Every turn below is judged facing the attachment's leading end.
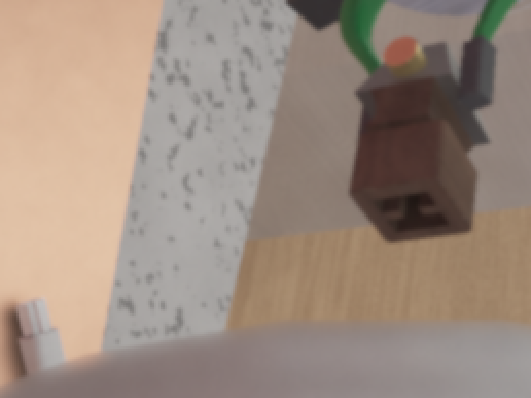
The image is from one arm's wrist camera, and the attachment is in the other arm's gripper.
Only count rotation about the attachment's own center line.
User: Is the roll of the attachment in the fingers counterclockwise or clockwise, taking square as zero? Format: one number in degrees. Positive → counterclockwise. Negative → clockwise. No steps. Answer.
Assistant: -15.7
